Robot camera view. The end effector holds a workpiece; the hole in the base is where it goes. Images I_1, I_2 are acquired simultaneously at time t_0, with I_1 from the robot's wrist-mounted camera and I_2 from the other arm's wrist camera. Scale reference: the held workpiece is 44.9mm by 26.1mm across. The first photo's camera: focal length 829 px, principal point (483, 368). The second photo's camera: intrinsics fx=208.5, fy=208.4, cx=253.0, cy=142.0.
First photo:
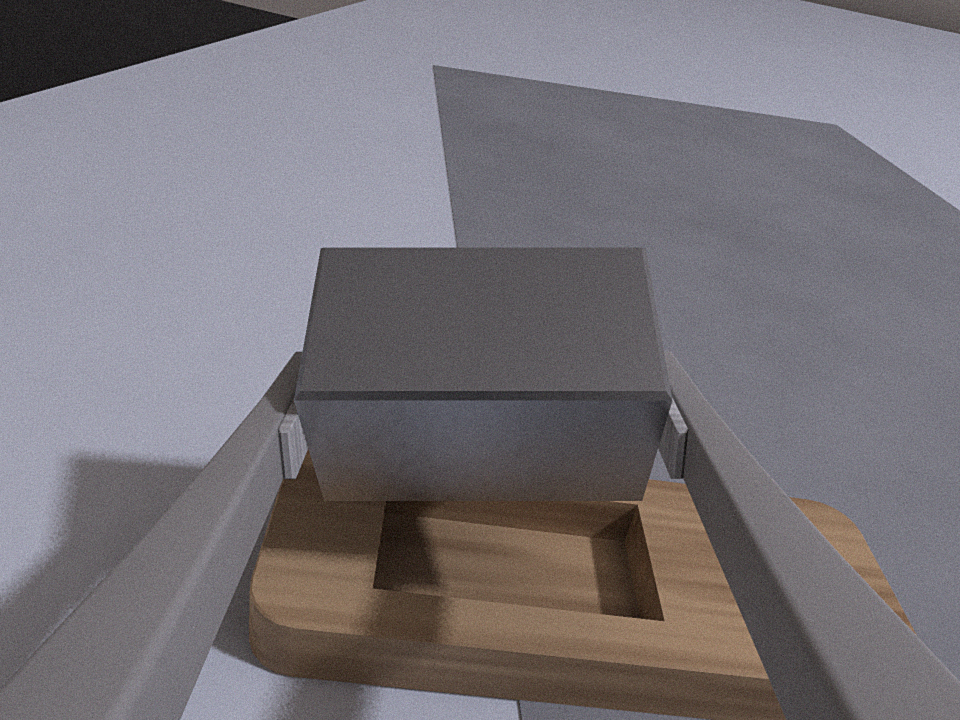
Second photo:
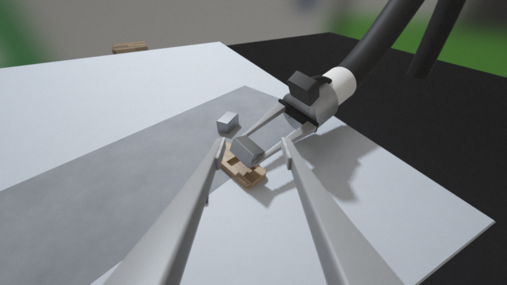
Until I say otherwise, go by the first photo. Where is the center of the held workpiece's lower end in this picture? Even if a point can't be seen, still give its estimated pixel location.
(483, 427)
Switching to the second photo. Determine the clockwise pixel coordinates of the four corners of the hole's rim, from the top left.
(226, 161), (238, 154), (256, 168), (243, 176)
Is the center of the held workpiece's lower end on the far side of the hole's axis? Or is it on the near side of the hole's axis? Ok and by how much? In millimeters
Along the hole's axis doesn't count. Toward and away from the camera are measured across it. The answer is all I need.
7.6 mm to the near side
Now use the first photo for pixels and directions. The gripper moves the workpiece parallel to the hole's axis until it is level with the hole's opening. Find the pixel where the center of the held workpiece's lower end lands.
(461, 535)
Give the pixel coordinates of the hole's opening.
(517, 542)
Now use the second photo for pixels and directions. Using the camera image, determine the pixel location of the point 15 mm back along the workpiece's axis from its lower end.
(247, 150)
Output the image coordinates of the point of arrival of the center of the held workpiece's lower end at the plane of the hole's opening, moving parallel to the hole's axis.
(244, 167)
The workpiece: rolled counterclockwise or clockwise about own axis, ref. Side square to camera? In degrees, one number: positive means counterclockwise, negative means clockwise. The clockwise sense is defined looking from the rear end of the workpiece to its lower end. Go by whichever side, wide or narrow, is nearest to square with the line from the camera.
-34
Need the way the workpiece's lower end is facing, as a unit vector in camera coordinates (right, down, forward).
[-0.33, 0.80, 0.50]
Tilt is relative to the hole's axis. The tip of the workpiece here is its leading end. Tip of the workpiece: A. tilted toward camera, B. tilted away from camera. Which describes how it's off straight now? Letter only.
A
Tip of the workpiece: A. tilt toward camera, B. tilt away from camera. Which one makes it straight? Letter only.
B
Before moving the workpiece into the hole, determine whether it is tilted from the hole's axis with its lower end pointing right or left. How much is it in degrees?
20° left
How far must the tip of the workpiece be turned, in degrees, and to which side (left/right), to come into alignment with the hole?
20 degrees, right
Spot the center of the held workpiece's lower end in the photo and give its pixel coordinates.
(244, 157)
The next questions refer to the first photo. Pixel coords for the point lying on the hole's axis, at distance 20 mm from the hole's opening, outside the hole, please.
(541, 449)
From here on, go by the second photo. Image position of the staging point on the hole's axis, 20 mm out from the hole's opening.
(240, 155)
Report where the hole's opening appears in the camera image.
(241, 164)
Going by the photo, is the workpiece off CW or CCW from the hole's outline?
It's off 2° CCW.
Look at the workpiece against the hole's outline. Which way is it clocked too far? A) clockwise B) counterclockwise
B
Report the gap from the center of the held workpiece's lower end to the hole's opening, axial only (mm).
22.6
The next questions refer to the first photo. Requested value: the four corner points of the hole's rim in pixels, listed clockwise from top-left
(389, 473), (637, 504), (664, 621), (372, 588)
